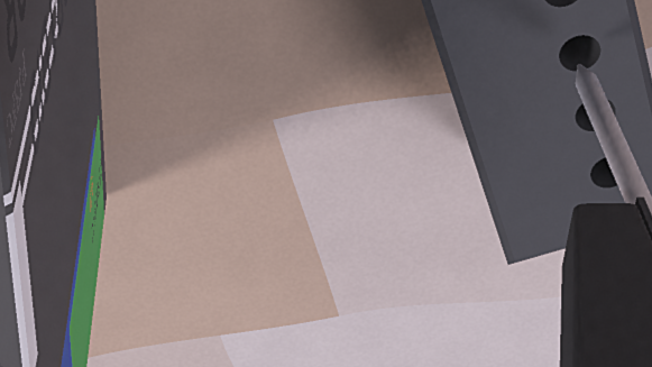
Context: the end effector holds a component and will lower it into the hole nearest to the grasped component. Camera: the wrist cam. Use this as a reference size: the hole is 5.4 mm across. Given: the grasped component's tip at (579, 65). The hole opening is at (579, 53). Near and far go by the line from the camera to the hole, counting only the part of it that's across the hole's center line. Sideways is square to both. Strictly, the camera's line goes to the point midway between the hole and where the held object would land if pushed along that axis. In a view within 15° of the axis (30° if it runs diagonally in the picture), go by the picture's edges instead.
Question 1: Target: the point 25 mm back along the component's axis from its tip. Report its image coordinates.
(627, 175)
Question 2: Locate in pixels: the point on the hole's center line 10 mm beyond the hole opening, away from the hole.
(597, 93)
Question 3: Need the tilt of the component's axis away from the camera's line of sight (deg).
33°
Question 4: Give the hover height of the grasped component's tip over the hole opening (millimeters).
4.0 mm
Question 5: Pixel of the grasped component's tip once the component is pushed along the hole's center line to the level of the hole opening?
(572, 49)
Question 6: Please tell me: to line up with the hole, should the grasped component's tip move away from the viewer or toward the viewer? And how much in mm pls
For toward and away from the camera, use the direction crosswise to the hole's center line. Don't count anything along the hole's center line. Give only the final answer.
Away, 1.0 mm
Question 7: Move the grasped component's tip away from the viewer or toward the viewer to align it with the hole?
Away
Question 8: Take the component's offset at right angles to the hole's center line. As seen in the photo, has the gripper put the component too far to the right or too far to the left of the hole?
It has put it too far to the left.
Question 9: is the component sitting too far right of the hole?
no
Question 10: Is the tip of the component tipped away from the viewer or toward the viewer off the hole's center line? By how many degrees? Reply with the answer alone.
0°
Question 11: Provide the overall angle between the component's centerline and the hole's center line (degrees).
0°
